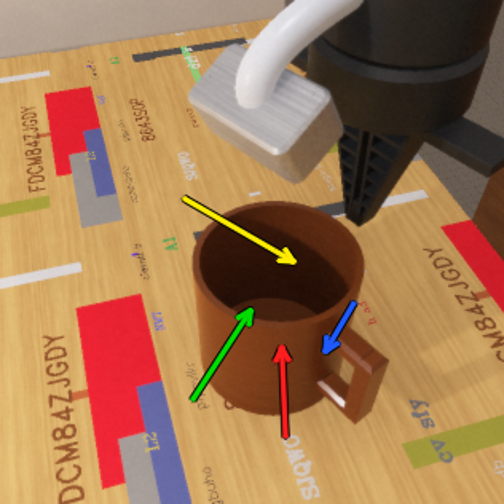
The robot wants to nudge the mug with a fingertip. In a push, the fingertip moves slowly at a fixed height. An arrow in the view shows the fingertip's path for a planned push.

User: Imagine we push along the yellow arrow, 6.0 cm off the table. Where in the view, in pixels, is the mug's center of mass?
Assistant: (280, 324)

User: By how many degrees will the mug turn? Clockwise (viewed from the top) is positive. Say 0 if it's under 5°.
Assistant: 19
